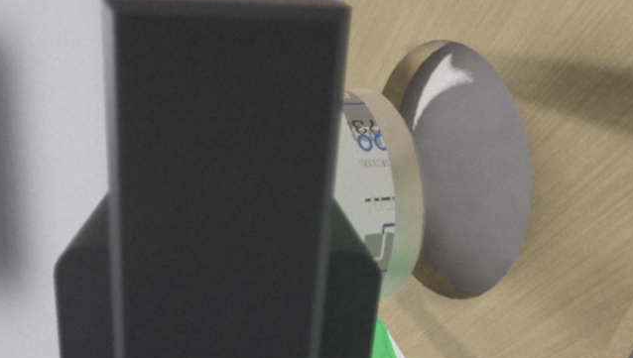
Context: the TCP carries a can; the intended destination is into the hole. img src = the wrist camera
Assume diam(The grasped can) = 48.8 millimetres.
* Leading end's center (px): x=373, y=192
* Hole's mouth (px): x=435, y=169
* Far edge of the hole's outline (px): x=372, y=176
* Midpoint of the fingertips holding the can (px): x=222, y=178
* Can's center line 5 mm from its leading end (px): x=354, y=193
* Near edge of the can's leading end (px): x=425, y=189
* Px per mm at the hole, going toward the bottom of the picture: 4.4
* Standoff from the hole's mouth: 11 mm
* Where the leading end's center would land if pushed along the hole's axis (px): x=414, y=188
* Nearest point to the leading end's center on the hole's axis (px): x=392, y=173

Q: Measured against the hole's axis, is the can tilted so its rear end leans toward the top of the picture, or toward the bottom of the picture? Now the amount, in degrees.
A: 1° up

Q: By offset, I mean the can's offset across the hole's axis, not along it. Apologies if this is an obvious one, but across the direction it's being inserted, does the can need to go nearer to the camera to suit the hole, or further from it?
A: nearer

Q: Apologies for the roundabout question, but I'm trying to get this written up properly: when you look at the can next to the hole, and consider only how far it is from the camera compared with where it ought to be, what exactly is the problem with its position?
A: It's too far from the camera

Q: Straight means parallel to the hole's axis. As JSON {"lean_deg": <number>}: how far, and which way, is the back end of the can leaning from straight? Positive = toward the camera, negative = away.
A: {"lean_deg": -2}

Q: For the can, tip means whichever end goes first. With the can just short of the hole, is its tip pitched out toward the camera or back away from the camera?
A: Out toward the camera

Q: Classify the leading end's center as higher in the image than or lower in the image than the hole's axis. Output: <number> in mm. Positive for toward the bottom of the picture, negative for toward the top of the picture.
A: +4

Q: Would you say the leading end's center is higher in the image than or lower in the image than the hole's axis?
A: Lower
